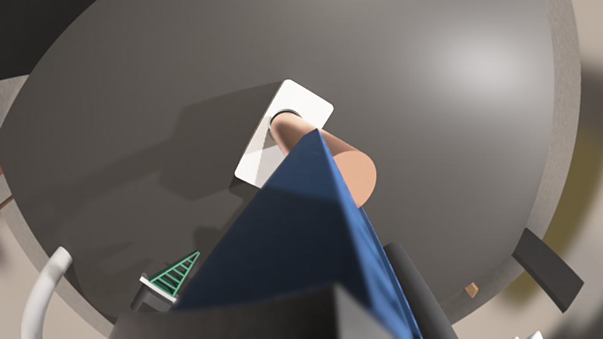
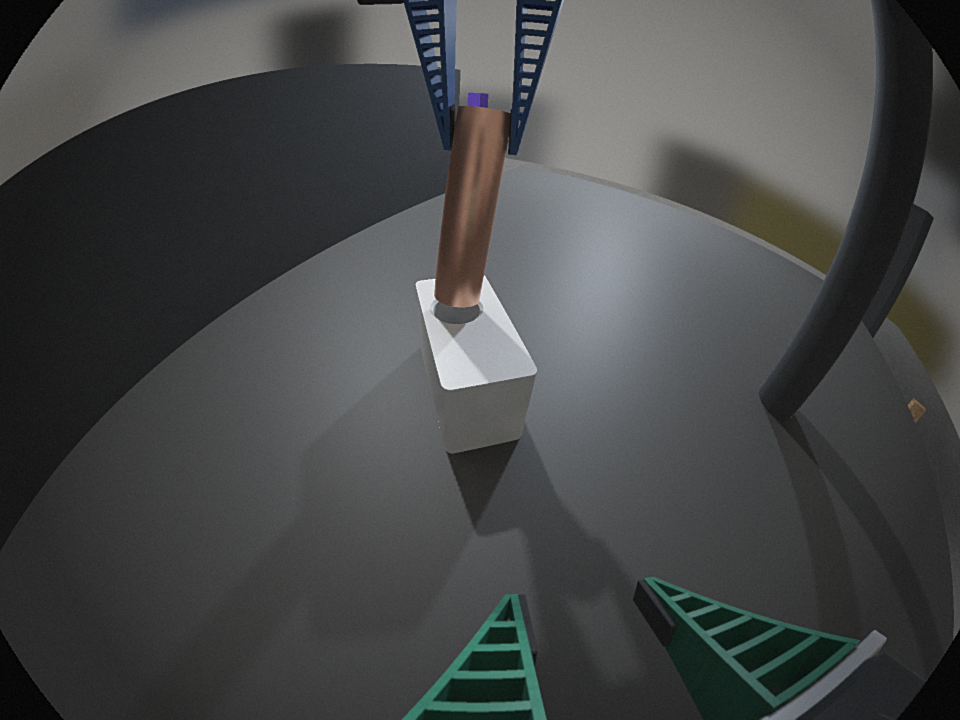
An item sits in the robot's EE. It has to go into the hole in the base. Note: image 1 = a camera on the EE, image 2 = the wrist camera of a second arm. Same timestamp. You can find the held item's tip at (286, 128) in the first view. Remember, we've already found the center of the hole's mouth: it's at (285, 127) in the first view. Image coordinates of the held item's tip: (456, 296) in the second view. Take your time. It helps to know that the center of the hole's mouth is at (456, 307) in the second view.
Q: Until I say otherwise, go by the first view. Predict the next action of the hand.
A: Swing the item's back end 10° left, pivoting on its leading end. Then slide it straight in.

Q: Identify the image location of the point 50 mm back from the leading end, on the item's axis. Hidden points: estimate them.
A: (301, 142)

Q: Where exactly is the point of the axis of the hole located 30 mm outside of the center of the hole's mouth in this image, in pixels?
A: (287, 134)

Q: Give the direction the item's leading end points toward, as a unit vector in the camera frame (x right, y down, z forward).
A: [-0.28, -0.37, 0.89]

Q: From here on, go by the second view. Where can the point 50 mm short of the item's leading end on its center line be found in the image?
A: (467, 222)

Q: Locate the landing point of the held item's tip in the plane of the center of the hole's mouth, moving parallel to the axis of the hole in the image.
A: (456, 307)

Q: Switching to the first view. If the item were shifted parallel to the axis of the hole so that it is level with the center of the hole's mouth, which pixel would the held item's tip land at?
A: (286, 126)

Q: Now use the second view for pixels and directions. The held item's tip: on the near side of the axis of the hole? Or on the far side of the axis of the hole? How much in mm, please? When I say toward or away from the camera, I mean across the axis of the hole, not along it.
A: 0 mm
